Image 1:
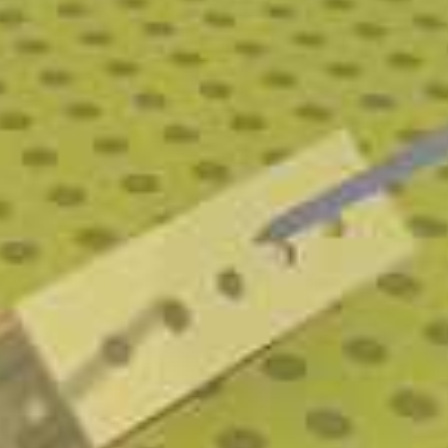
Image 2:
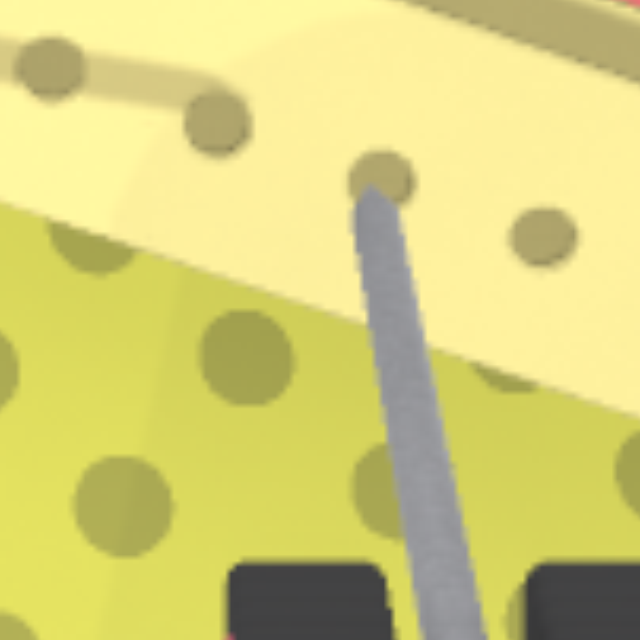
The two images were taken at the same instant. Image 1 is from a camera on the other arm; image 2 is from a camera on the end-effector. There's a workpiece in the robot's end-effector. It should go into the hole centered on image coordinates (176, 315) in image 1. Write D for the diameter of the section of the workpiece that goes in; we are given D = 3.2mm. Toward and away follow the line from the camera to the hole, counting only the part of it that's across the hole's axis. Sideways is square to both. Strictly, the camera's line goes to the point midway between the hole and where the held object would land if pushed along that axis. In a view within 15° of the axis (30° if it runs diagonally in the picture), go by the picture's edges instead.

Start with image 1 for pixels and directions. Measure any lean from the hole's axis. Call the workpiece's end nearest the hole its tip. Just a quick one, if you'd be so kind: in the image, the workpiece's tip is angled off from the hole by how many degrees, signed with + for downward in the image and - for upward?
-4°
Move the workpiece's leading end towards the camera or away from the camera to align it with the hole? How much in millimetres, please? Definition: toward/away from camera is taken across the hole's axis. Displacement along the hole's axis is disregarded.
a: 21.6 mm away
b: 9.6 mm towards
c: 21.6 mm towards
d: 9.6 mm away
b
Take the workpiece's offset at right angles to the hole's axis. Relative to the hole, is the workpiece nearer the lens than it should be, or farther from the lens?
Farther
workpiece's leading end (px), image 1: (252, 243)
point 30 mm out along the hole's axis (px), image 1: (298, 237)
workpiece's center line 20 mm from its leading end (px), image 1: (345, 194)
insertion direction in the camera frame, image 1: [-0.44, 0.31, 0.84]
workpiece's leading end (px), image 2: (369, 188)
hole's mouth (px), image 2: (216, 127)
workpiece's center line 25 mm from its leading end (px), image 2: (402, 363)
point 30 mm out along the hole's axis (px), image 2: (232, 289)
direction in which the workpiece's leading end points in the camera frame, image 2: [0.00, -0.32, 0.95]
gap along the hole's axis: 11.8 mm
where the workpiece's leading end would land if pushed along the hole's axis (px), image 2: (355, 130)
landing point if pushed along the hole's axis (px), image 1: (207, 273)
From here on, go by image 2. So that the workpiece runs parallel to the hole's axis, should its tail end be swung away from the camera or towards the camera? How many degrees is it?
towards, 4 deg
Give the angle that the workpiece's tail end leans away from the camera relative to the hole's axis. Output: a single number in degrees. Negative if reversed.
4
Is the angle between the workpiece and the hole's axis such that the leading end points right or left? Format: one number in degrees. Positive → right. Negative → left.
1
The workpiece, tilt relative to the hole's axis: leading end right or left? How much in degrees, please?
right, 1 deg
